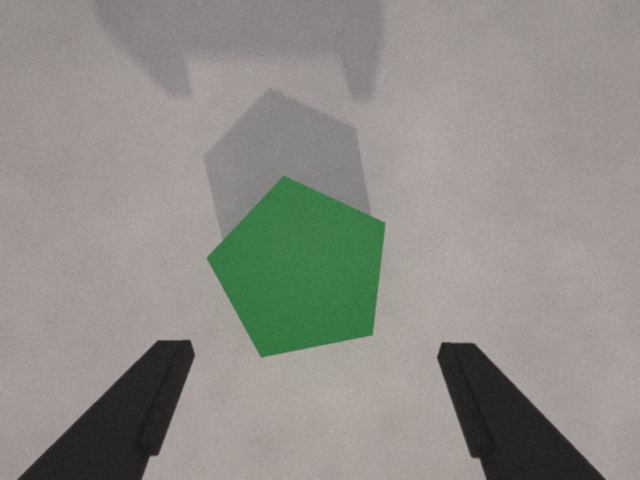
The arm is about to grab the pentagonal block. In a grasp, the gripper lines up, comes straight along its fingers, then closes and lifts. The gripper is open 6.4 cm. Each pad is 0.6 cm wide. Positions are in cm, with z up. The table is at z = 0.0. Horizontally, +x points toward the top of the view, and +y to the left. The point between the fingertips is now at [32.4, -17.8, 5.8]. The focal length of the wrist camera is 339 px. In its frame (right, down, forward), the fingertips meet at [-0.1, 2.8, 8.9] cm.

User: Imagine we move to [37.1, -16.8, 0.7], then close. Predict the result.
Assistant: A finger hits the pentagonal block on the way in.
